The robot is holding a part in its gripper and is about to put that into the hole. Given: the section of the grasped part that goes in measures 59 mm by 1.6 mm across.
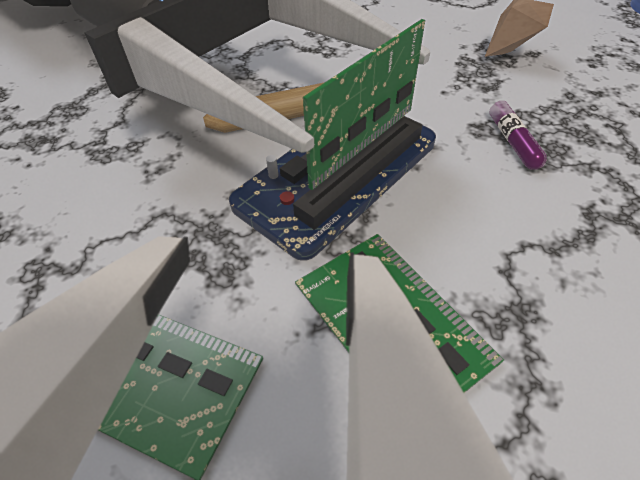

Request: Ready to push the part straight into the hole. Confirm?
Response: Yes. It's lined up and straight, so push it straight in.
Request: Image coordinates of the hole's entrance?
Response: (362, 160)
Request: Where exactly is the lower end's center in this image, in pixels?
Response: (363, 146)
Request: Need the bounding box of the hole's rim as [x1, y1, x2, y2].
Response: [309, 123, 408, 204]
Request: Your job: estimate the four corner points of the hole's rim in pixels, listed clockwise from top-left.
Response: (309, 201), (404, 123), (408, 125), (314, 204)
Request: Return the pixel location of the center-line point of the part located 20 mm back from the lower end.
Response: (367, 99)
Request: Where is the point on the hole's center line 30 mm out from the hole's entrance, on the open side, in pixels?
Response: (367, 91)
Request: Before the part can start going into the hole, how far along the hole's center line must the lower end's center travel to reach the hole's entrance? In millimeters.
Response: 7.0 mm
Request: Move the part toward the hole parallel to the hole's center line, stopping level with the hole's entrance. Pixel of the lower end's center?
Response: (363, 160)
